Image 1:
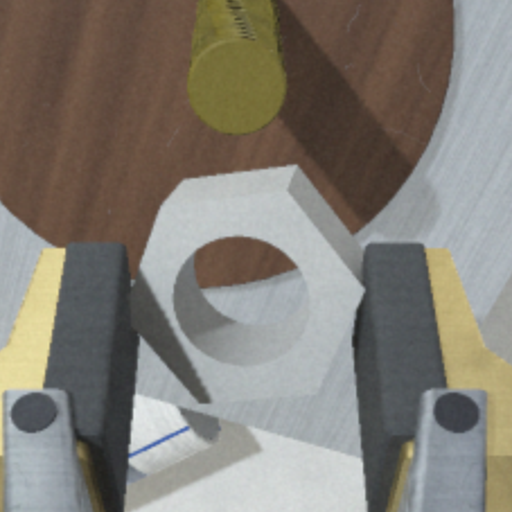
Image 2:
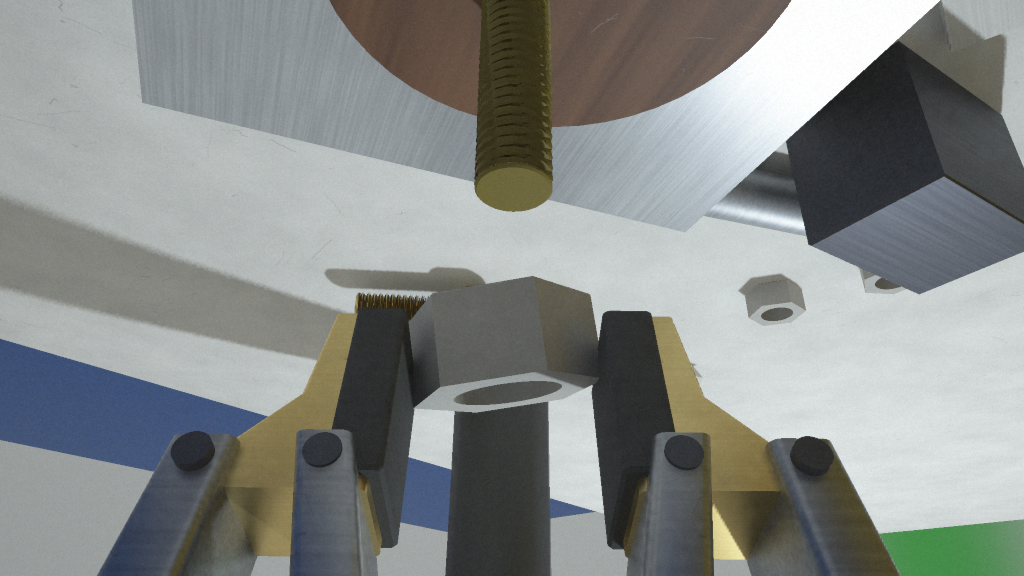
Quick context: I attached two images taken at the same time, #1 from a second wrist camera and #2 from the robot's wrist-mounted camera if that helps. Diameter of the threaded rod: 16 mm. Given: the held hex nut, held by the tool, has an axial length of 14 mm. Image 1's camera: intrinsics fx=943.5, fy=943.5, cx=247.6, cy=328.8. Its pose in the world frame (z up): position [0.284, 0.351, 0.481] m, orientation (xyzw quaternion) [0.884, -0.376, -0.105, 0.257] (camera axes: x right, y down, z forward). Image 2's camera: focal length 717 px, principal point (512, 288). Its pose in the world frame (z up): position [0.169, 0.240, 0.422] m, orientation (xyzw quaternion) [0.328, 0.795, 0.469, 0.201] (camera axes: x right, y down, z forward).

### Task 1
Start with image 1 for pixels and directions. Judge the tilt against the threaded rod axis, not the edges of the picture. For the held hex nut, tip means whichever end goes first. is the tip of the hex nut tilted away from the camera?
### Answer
yes

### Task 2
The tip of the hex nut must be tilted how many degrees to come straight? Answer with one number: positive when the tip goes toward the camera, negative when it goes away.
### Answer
+10°

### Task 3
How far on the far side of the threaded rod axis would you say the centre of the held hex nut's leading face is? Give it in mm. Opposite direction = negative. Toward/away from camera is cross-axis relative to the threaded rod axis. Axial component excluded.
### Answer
13.4

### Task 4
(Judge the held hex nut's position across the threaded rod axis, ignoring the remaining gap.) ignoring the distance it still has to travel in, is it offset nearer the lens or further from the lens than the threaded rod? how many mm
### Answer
further from the lens, 13.4 mm
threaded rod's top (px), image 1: (236, 89)
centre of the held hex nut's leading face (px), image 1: (255, 266)
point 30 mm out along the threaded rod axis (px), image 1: (236, 163)
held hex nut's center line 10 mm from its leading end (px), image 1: (245, 292)
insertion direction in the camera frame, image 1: [-0.01, -0.53, 0.85]
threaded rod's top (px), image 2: (513, 190)
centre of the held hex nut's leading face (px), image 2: (496, 308)
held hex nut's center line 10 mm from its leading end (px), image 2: (504, 370)
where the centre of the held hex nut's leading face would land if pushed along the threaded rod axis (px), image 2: (500, 145)
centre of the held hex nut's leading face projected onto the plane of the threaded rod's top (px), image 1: (252, 170)
